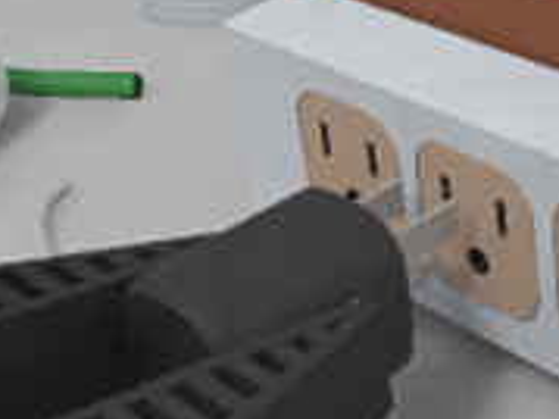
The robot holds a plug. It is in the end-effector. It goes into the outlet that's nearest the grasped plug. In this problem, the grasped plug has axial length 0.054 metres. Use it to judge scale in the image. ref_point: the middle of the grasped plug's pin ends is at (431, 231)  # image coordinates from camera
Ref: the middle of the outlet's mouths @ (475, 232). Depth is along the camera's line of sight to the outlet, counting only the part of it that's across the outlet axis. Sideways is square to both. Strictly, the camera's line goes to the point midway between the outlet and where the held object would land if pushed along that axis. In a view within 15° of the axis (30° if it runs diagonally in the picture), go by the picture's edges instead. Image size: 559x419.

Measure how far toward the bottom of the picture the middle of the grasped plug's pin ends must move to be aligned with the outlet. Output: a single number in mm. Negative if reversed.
+3.9

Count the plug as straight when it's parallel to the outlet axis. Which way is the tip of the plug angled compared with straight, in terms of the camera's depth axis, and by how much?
Away from the camera, 3°

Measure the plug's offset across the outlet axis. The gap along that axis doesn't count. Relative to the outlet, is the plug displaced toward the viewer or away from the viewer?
Away from the viewer

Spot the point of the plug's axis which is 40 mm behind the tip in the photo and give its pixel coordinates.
(251, 338)

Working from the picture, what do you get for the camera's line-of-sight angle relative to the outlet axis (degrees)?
55 degrees

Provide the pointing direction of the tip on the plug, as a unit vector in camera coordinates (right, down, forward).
[0.73, -0.39, 0.56]

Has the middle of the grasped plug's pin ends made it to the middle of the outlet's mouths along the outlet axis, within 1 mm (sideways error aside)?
no

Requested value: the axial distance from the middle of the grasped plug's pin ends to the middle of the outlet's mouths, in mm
3.9 mm

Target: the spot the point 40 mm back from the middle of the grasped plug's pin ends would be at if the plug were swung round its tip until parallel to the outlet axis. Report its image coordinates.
(248, 342)

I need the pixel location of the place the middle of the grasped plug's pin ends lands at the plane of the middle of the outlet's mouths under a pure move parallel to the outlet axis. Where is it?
(448, 221)
